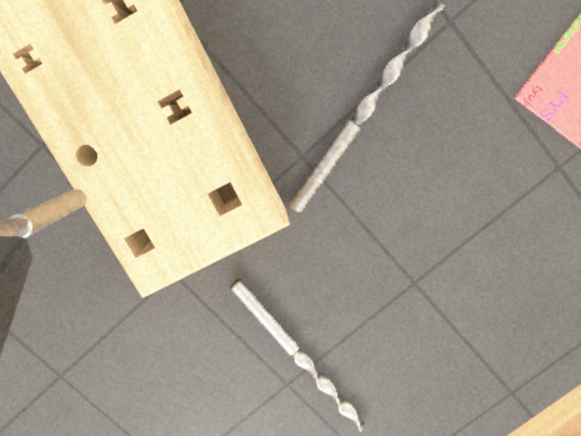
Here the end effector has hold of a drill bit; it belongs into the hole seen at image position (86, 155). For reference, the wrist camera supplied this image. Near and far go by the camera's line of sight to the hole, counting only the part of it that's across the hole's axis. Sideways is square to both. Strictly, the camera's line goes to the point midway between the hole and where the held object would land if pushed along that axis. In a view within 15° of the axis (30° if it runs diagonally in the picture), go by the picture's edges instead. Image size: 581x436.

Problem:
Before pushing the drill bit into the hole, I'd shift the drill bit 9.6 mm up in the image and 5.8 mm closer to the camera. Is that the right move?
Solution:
Yes. It's already straight, so go ahead.
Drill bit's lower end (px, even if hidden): [78, 197]
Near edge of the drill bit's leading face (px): [84, 195]
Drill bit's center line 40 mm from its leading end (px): [2, 235]
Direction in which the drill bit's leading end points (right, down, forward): [0.01, -0.27, 0.96]
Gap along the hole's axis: 4.4 mm
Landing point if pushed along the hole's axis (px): [83, 195]
